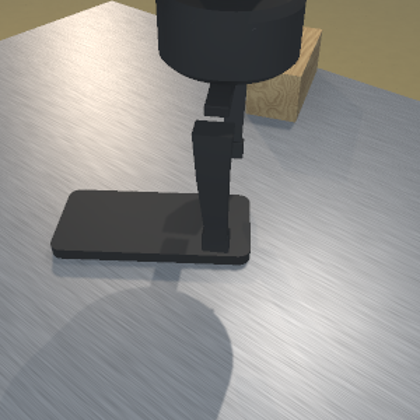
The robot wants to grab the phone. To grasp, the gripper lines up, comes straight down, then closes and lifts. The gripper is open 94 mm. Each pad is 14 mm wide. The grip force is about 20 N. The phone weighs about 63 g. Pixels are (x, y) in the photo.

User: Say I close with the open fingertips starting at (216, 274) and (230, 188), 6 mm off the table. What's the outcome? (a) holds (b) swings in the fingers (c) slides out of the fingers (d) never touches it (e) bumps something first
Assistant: a
